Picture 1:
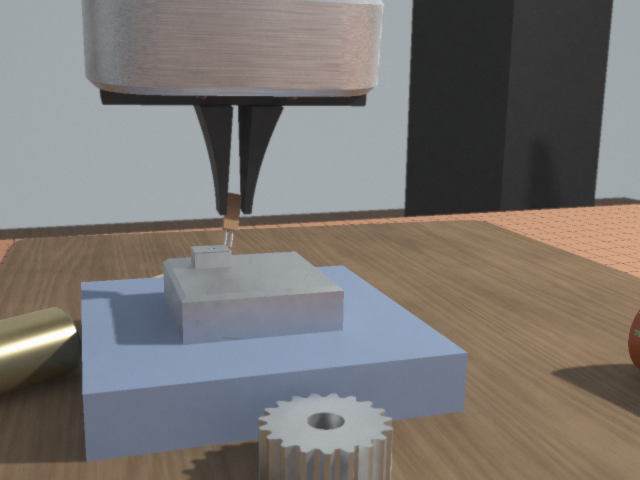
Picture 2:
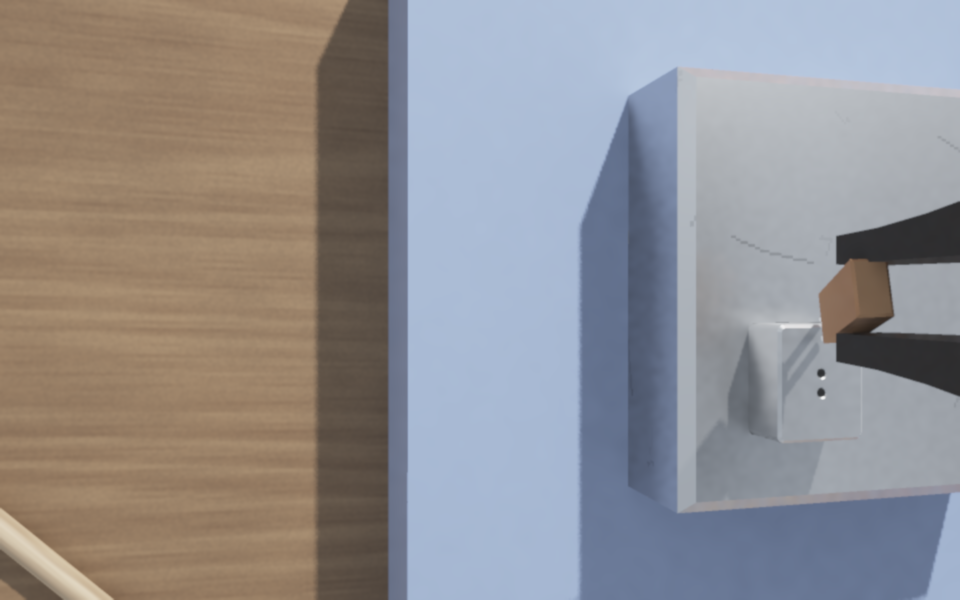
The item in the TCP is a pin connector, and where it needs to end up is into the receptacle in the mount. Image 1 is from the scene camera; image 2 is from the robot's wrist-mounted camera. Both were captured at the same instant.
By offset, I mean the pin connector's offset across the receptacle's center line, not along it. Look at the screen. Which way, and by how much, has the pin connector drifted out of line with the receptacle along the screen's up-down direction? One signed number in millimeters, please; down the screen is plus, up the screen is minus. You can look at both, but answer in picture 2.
-7.0 mm
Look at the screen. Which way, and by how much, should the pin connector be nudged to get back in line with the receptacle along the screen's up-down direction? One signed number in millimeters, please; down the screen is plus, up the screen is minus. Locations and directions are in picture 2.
+7.0 mm
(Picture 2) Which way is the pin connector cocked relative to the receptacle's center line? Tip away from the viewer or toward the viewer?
Away
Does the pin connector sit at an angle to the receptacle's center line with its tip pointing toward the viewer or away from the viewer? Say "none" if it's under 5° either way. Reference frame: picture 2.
Away
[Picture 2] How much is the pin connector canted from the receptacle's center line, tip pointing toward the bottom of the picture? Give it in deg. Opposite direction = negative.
10
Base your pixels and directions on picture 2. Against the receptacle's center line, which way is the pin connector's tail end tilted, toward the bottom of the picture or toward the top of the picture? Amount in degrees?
Up, 10°
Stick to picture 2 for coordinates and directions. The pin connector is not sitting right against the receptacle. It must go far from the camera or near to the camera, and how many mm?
Far from the camera, by 1.0 mm.
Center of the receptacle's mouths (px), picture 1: (210, 248)
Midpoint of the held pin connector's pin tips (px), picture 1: (227, 245)
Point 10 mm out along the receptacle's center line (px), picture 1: (210, 224)
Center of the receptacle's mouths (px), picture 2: (822, 383)
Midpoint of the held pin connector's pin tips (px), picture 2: (824, 328)
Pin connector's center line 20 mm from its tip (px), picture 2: (865, 293)
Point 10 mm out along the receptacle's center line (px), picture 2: (878, 392)
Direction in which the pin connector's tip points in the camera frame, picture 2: [0.20, 0.22, 0.95]
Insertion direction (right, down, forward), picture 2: [-0.25, 0.00, 0.97]
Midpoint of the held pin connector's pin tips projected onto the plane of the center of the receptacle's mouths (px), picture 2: (820, 328)
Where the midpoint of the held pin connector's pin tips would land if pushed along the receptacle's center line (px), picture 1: (227, 247)
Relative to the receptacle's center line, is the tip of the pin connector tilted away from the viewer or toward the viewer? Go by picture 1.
Toward
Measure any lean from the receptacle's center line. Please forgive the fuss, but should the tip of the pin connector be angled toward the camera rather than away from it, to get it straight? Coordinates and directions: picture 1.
No
